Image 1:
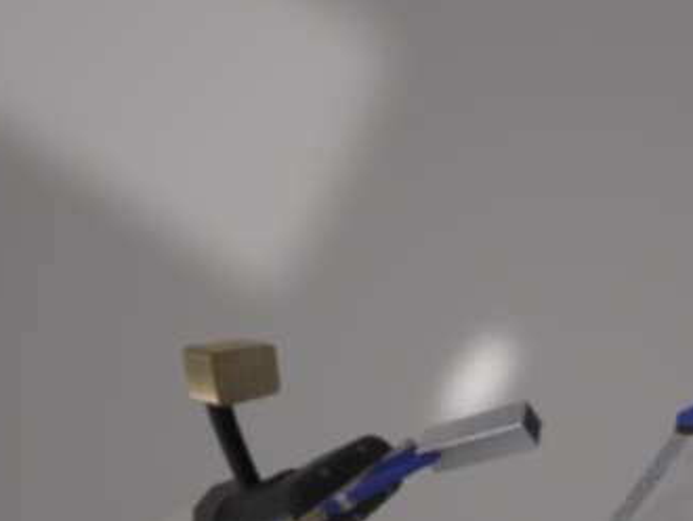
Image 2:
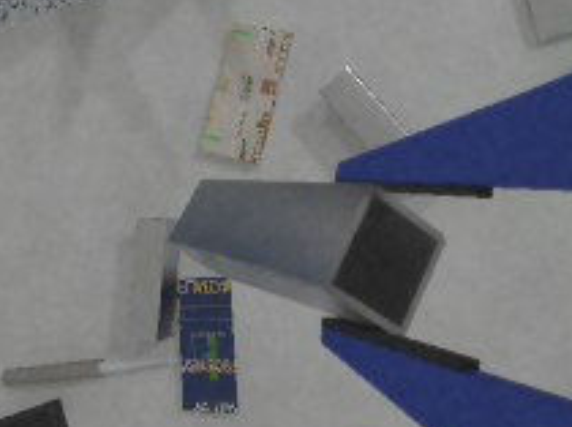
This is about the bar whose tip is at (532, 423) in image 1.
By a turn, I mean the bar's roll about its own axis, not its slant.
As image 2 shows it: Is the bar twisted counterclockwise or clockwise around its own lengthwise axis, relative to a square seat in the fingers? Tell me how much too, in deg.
Clockwise, 25 degrees
